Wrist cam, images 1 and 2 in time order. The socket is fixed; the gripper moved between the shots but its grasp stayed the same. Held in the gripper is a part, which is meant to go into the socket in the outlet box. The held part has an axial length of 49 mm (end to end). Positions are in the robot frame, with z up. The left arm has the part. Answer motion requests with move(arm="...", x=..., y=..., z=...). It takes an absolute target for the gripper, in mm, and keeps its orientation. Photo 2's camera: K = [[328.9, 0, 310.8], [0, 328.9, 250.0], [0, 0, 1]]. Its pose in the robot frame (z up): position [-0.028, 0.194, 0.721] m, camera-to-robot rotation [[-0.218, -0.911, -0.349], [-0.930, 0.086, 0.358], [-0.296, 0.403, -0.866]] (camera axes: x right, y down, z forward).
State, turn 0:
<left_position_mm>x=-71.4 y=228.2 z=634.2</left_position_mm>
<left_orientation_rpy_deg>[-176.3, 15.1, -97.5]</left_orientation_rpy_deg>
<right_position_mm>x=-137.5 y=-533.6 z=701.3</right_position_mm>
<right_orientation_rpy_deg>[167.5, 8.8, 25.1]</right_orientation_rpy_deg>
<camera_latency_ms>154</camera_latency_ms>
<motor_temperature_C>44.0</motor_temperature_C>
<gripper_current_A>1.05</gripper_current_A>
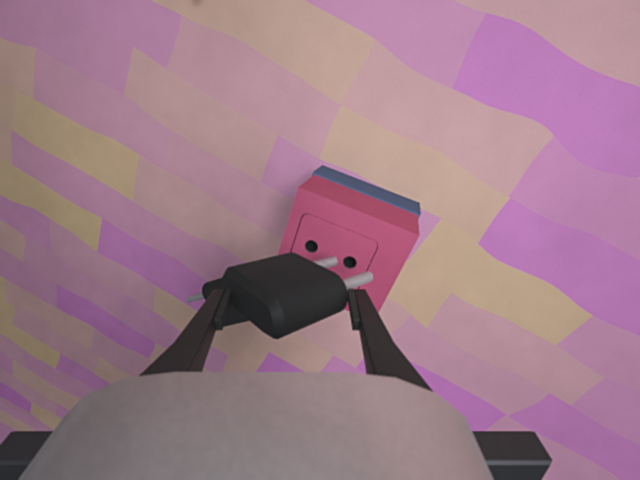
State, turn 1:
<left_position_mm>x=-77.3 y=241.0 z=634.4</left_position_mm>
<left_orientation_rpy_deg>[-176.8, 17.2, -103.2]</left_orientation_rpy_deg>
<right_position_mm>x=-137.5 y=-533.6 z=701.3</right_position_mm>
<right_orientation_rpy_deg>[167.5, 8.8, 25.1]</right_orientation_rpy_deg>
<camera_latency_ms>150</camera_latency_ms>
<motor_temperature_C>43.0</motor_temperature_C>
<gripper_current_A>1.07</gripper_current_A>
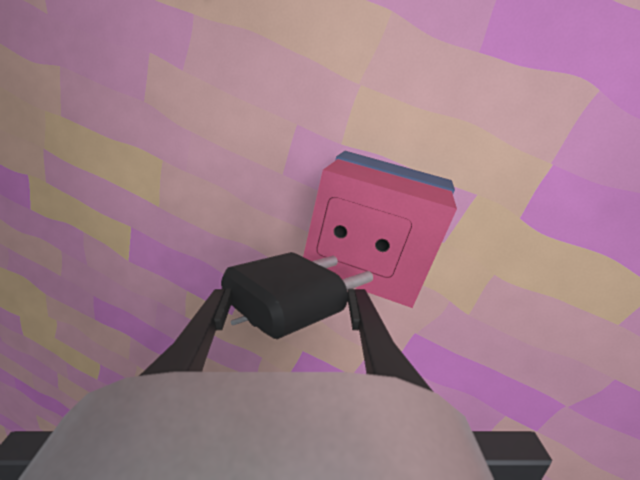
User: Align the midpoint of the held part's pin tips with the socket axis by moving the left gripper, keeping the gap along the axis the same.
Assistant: move(arm="left", x=-70.5, y=238.1, z=634.4)

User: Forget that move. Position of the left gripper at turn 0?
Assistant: x=-71.4 y=228.2 z=634.2
